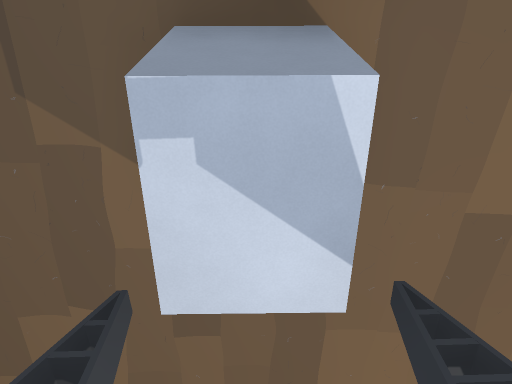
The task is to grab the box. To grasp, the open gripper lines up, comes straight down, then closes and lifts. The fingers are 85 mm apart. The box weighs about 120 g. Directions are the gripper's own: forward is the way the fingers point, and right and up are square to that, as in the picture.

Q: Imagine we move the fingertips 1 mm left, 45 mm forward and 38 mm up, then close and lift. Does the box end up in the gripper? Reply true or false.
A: true

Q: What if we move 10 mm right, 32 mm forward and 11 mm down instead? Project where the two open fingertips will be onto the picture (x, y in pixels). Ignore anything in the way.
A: (178, 264) and (389, 257)
